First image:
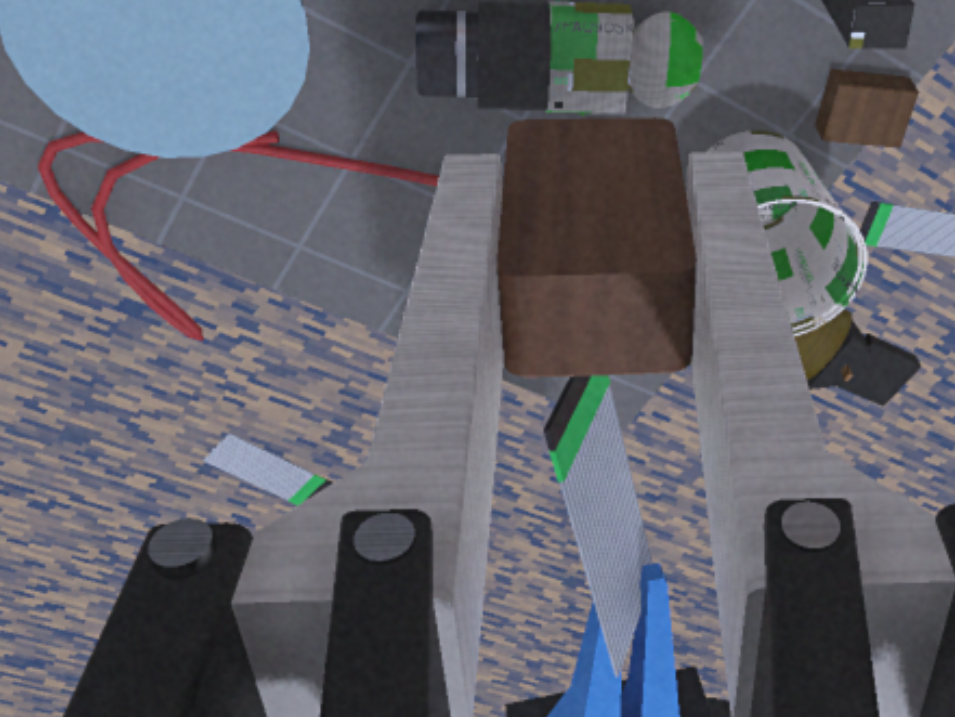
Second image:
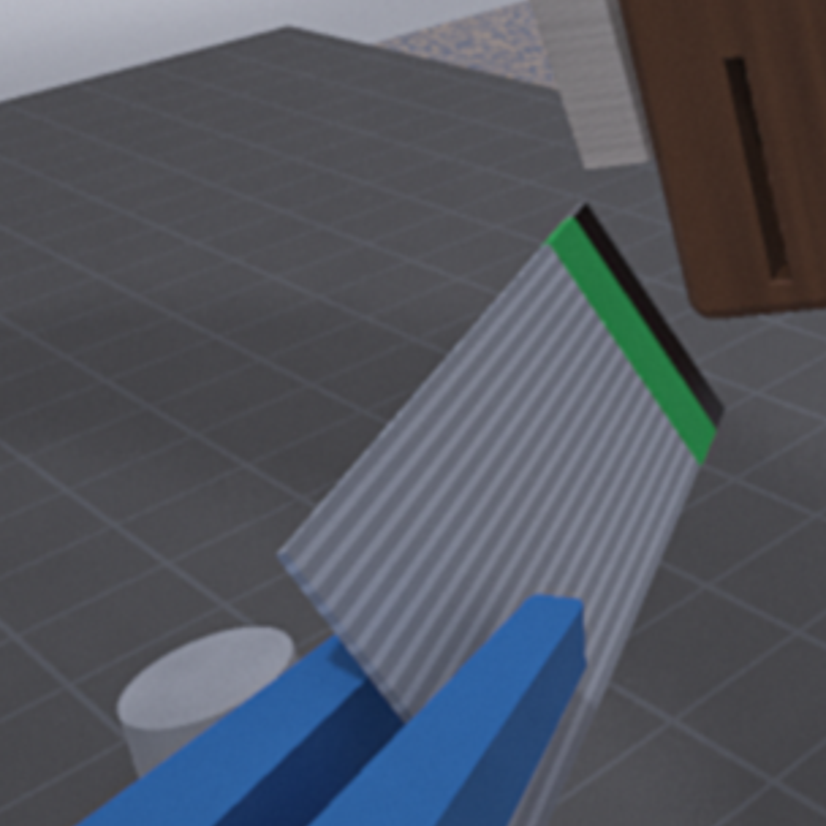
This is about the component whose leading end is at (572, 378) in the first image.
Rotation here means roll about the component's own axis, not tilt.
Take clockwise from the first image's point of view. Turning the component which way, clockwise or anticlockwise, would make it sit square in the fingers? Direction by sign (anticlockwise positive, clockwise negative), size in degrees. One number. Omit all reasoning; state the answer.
32
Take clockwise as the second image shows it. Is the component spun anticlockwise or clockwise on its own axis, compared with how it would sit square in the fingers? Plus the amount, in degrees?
anticlockwise, 32°
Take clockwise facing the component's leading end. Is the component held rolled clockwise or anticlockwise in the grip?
clockwise
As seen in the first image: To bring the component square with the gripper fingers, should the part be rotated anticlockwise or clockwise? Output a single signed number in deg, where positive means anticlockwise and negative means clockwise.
32
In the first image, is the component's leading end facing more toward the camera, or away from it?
toward
